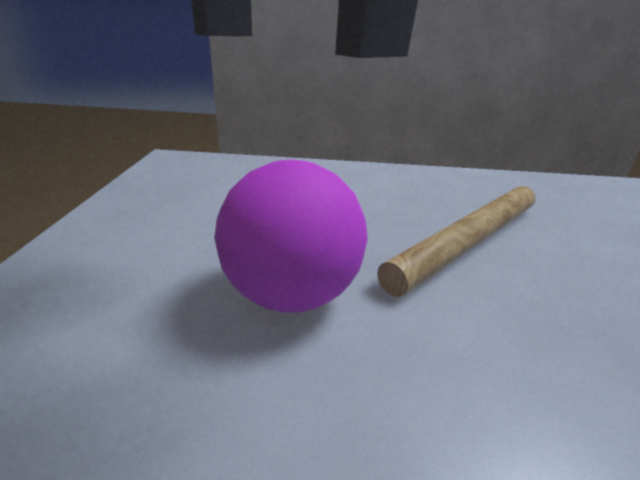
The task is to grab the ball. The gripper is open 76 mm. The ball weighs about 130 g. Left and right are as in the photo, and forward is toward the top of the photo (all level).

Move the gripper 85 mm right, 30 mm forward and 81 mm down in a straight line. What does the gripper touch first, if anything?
Nothing
